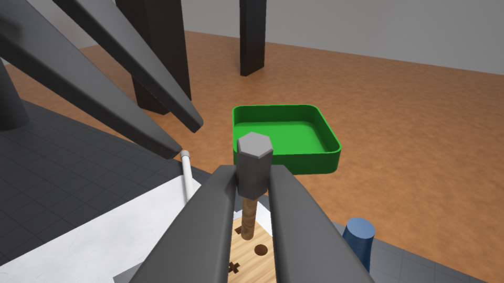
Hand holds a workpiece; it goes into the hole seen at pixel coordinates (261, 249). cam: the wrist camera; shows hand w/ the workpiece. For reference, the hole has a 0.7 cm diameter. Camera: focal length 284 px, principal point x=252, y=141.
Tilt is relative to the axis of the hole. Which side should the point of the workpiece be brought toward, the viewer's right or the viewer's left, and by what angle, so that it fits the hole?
The viewer's right, 2.7°
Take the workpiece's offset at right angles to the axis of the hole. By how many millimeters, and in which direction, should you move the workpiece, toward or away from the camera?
5.1 mm away from the camera
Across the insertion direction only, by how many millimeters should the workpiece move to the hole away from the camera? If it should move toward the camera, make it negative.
+5.1 mm
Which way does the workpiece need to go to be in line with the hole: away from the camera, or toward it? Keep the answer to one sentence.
It needs to go away from the camera.
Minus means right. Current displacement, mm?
6.8 mm
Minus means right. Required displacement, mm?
-6.8 mm
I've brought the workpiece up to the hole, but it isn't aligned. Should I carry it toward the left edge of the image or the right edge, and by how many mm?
The right edge, 6.8 mm
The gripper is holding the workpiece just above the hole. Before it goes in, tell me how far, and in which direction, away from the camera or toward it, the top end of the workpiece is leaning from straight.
12.5 degrees, toward the camera
